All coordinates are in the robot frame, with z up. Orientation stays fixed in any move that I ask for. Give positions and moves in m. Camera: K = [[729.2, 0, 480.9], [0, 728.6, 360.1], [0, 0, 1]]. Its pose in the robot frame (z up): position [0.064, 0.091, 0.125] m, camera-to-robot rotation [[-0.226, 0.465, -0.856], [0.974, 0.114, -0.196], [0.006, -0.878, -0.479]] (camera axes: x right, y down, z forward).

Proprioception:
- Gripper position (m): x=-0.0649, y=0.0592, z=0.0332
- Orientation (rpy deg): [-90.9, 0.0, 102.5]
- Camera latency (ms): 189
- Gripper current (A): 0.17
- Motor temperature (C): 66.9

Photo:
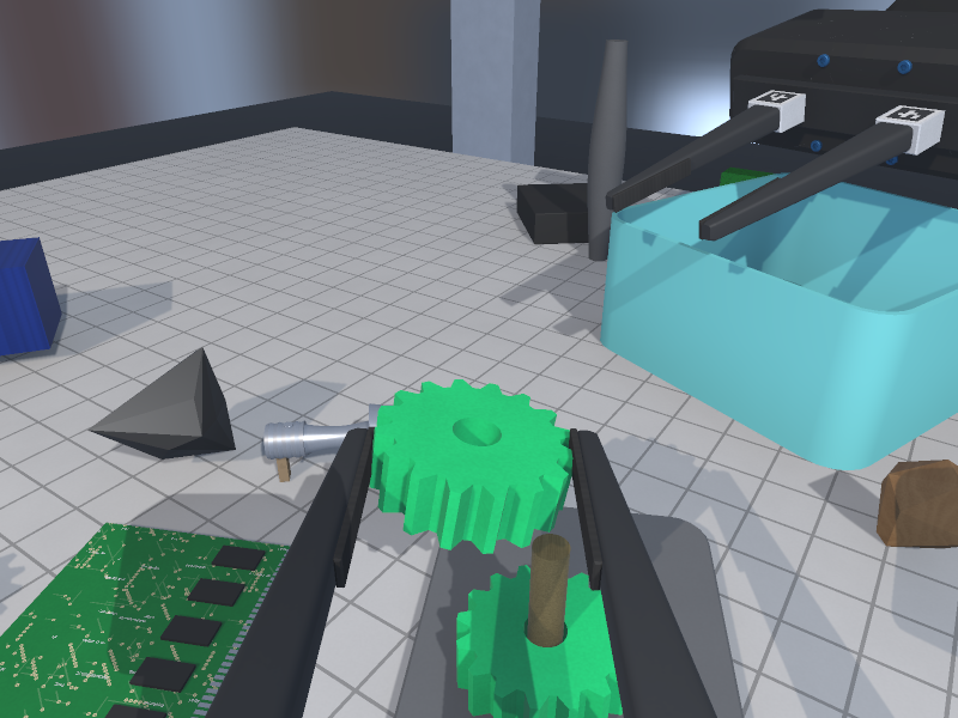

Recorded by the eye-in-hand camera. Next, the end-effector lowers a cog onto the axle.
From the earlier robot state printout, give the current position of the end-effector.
x=-0.0649, y=0.0592, z=0.0332
